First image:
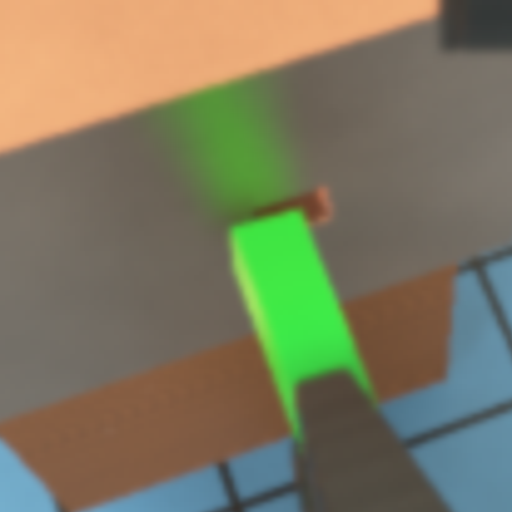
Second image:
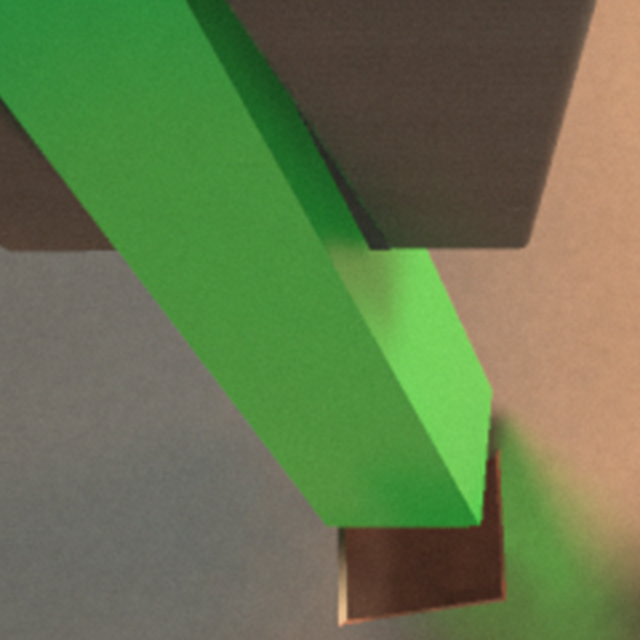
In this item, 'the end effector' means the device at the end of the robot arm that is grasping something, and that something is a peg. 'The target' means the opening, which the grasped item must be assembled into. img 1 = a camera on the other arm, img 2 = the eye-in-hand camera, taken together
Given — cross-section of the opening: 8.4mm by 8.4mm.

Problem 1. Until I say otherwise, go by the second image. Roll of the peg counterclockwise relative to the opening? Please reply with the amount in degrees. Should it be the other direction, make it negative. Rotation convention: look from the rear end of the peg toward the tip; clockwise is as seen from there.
-7
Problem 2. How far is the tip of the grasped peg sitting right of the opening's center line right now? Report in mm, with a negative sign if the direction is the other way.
0
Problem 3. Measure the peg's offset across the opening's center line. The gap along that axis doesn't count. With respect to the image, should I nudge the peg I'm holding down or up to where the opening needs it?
down
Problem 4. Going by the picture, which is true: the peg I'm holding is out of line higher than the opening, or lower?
higher
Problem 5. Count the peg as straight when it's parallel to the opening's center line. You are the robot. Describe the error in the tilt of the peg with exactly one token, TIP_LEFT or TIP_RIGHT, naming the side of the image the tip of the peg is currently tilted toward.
TIP_LEFT
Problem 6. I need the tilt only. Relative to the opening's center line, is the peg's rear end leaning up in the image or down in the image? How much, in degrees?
1° up
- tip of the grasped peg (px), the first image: (265, 237)
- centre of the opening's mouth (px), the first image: (293, 215)
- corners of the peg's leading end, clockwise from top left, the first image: (231, 228), (299, 210), (298, 245), (232, 263)
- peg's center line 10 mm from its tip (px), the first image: (292, 308)
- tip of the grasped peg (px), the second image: (411, 457)
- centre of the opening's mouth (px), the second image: (420, 535)
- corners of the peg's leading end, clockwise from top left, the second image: (343, 391), (492, 390), (480, 525), (327, 527)
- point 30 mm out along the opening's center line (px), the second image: (182, 253)
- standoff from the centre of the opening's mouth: 2 mm
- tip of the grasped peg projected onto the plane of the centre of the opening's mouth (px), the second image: (420, 469)
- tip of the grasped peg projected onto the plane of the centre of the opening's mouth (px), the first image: (261, 225)
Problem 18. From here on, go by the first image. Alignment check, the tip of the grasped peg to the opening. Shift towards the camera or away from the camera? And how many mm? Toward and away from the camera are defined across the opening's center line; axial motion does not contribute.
0 mm
